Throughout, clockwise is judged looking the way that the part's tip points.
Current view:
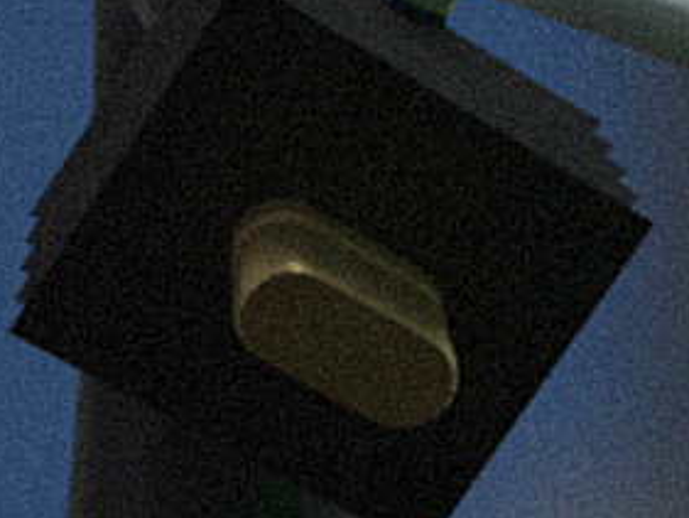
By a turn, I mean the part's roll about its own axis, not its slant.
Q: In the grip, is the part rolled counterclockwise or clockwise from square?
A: counterclockwise
